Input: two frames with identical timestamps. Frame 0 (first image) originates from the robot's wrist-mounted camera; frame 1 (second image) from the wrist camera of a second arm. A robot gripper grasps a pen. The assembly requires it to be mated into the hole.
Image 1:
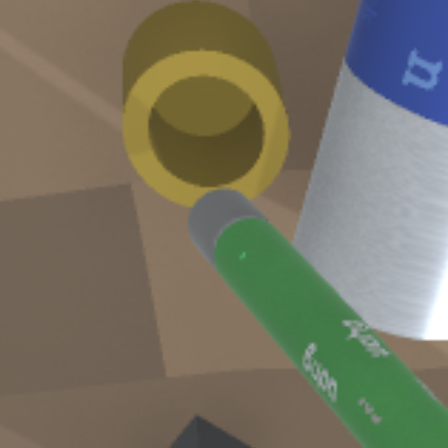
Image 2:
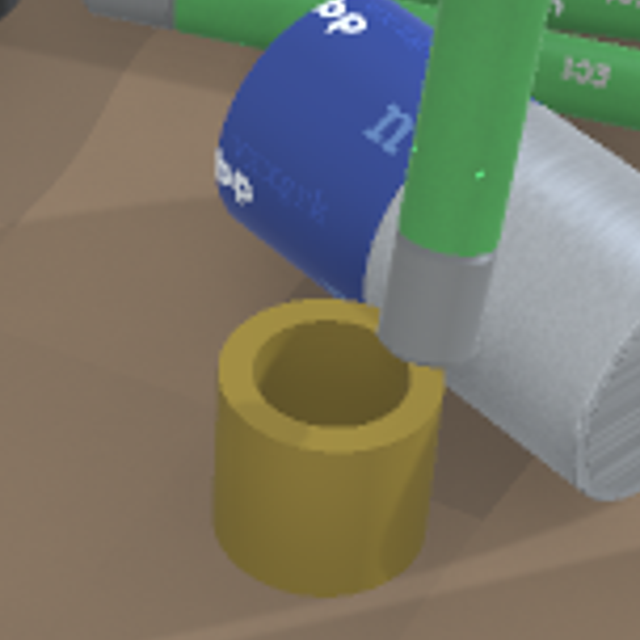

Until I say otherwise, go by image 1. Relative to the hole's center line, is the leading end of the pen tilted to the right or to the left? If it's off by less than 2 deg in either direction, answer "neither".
Left
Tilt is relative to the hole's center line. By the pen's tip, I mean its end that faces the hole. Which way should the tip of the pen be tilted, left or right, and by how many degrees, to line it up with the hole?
Right, 16 degrees
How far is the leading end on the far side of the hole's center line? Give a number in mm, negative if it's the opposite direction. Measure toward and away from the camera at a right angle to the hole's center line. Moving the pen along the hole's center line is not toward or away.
10.2
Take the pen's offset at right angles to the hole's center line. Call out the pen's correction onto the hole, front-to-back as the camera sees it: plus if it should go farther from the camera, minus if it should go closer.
-10.2 mm
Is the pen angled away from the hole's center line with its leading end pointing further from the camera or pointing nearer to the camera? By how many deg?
2 deg further
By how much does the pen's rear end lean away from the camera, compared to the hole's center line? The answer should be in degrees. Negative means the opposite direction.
-2
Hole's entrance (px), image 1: (206, 132)
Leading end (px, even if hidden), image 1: (220, 220)
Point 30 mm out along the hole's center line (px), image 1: (215, 217)
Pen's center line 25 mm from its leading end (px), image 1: (277, 285)
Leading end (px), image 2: (425, 348)
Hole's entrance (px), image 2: (331, 373)
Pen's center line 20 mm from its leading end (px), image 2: (460, 171)
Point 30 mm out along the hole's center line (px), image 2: (350, 148)
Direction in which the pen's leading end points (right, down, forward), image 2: [-0.20, 0.85, 0.49]
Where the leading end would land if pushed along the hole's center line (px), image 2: (418, 406)
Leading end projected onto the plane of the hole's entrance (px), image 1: (217, 197)
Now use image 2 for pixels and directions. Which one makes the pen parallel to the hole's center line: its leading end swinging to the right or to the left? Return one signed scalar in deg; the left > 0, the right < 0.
-5
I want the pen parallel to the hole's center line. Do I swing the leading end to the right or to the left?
Right
